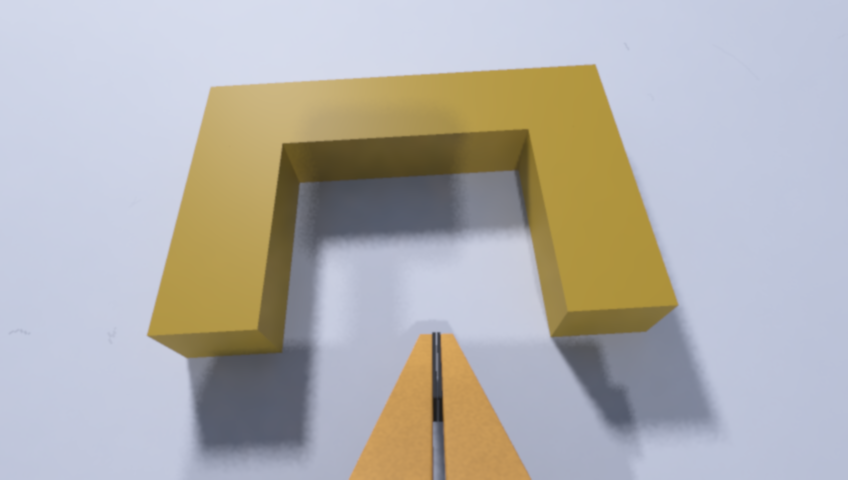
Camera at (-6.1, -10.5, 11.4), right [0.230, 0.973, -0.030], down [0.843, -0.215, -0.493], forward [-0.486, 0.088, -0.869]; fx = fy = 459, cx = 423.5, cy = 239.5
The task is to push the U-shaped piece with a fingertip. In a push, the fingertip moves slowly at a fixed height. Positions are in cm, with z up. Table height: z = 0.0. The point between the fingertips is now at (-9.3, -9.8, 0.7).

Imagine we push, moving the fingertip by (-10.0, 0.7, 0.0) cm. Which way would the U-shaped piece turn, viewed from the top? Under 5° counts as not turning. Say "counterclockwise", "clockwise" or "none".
none

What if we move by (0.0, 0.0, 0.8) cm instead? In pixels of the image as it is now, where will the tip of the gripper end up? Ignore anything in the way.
(436, 331)

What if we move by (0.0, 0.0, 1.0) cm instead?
(436, 329)
